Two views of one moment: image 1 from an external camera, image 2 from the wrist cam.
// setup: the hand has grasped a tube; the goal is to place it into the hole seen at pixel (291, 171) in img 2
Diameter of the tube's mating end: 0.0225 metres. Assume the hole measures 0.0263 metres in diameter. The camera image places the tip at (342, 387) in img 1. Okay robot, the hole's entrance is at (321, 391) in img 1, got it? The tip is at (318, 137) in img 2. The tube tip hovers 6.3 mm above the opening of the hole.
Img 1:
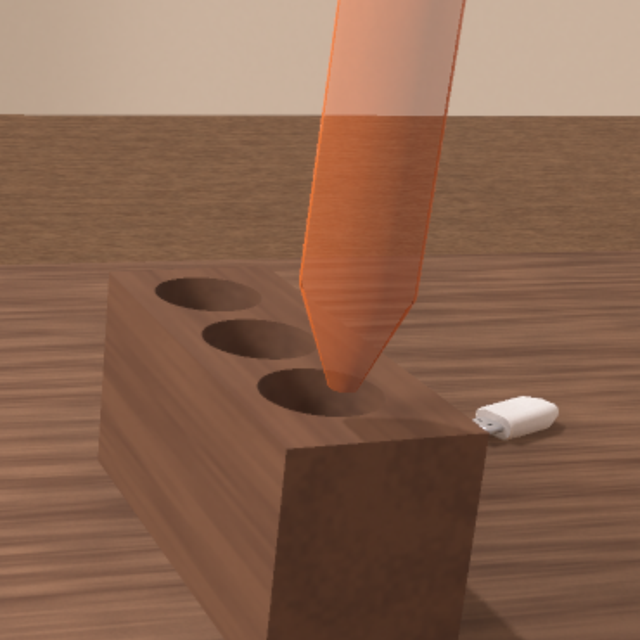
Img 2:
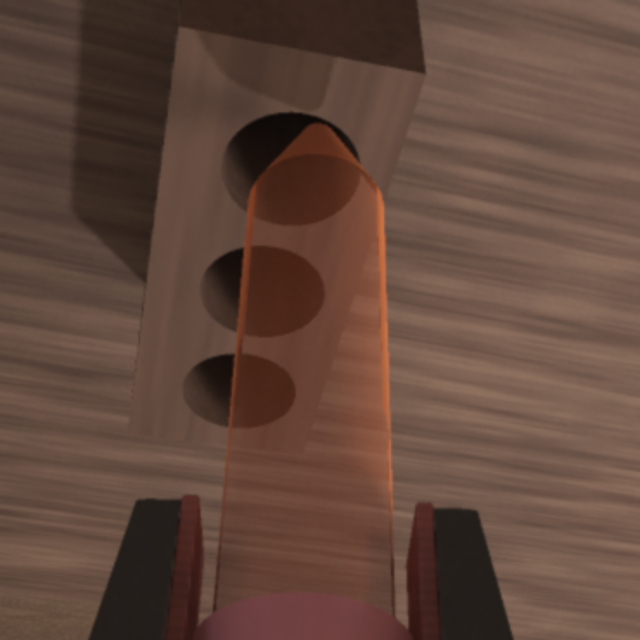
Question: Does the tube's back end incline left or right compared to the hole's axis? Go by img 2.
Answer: Left

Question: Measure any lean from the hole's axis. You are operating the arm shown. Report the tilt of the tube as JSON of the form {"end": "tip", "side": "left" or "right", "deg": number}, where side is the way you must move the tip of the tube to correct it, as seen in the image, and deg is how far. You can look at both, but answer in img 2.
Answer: {"end": "tip", "side": "left", "deg": 1.7}

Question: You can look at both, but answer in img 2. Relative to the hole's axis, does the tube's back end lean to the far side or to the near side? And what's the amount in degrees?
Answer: Near side, 0.8°

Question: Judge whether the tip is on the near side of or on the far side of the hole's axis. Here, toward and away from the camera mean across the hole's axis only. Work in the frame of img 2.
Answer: Near side

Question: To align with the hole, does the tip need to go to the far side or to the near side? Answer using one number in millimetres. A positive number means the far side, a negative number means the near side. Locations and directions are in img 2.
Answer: 12
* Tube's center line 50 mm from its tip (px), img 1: (380, 137)
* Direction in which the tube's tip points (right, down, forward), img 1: [-0.09, 0.95, 0.31]
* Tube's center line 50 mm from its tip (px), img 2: (312, 338)
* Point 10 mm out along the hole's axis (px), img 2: (291, 206)
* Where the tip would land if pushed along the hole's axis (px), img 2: (317, 115)
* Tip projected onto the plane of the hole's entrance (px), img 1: (339, 417)
